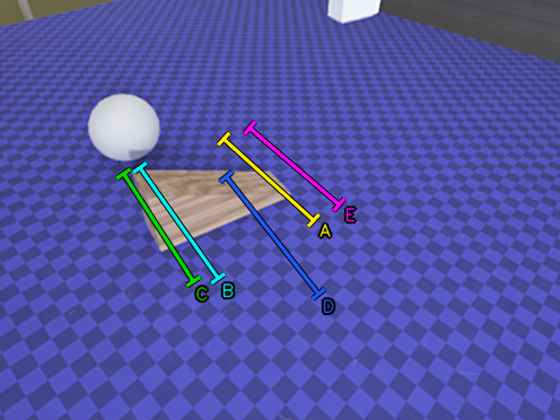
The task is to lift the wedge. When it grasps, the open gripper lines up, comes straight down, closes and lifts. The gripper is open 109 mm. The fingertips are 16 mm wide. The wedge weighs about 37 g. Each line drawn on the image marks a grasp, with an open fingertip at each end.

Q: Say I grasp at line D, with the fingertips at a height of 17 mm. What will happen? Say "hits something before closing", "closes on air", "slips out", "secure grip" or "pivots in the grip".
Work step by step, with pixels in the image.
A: Open fingertips: (226, 176) and (318, 293)
Way in: a finger hits the wedge at (217, 174).
Answer: hits something before closing
